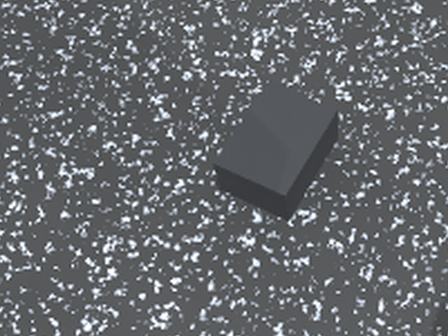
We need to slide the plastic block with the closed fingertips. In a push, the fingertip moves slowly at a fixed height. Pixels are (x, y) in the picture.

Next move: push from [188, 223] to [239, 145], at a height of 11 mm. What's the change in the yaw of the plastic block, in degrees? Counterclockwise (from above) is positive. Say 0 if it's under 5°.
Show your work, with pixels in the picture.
In the picture, it goes mostly up.
The center of mass is at [278, 150].
The push's line passes left of the center of mass.
Pushing up, left of the center of mass, turns it clockwise.
Answer: -20
